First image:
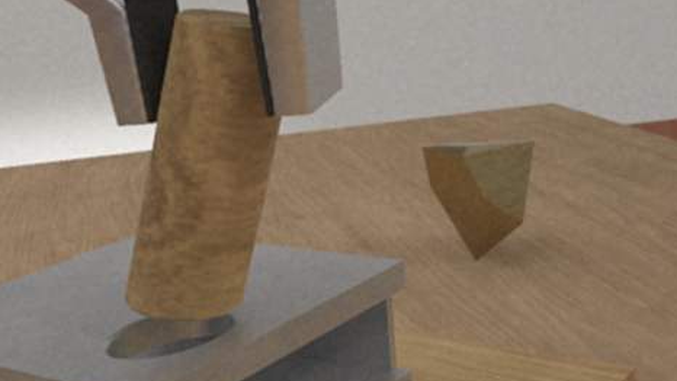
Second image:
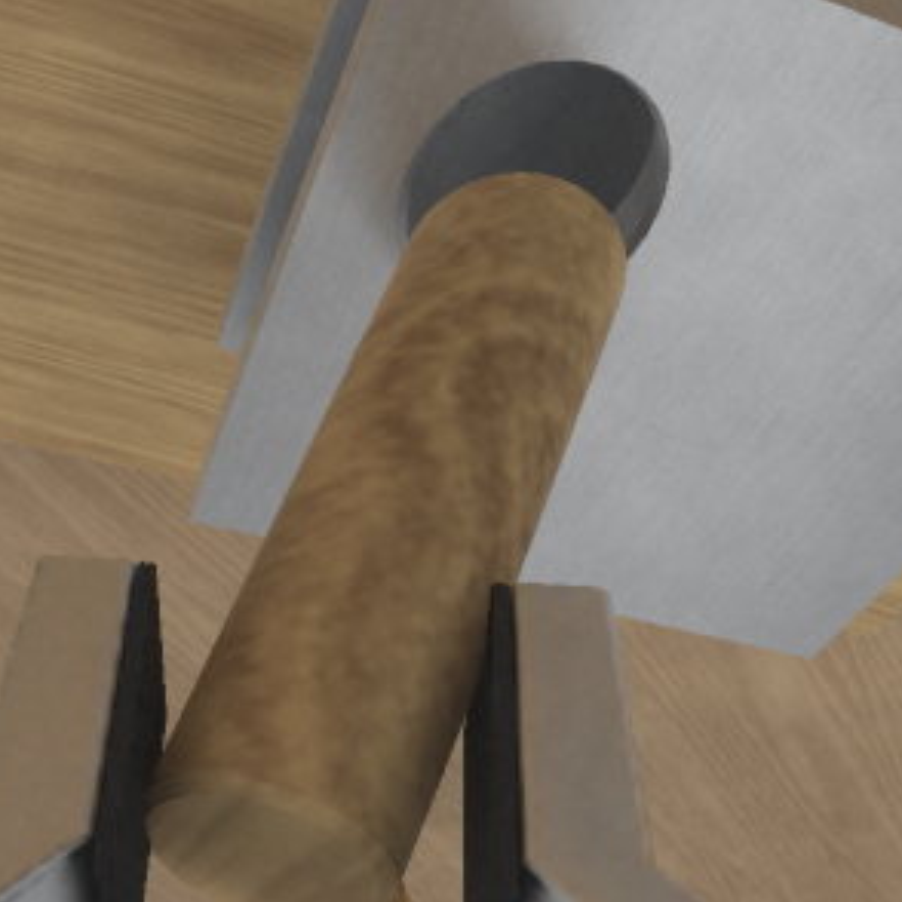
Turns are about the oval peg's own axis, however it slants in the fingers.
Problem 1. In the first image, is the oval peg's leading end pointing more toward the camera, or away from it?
Away

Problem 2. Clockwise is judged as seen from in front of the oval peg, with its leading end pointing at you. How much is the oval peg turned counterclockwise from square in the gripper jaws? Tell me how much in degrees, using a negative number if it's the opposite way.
17

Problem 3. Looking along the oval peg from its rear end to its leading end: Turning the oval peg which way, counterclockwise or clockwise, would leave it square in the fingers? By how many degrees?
Counterclockwise, 17°
